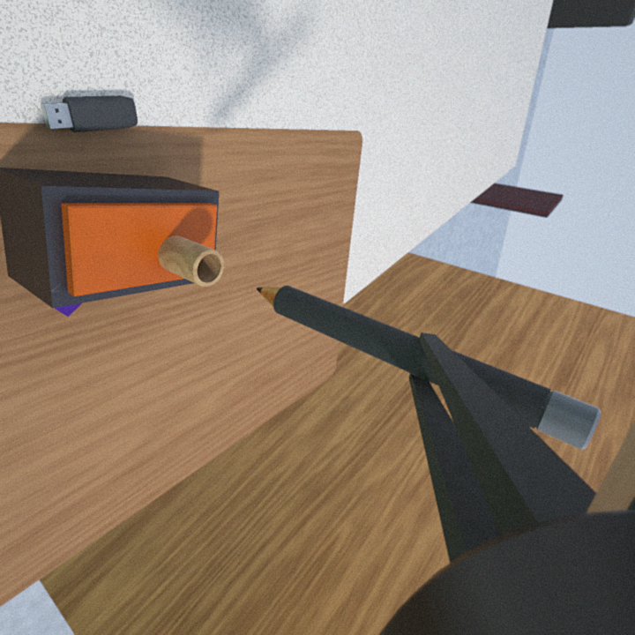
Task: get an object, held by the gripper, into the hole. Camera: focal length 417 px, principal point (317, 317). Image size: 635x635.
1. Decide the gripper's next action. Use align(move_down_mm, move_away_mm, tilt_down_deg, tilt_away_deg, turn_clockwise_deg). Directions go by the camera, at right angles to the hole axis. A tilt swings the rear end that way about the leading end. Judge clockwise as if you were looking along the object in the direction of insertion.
align(0.2, -0.4, 0, 0, 0)
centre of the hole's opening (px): (209, 268)
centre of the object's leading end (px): (257, 288)
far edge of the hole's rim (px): (219, 272)
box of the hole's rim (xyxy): [197, 253, 221, 282]
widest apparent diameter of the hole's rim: 30 px
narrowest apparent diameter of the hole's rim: 23 px
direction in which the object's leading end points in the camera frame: [-0.78, -0.34, 0.52]
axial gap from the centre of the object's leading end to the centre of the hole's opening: 36.2 mm
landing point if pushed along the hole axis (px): (210, 268)
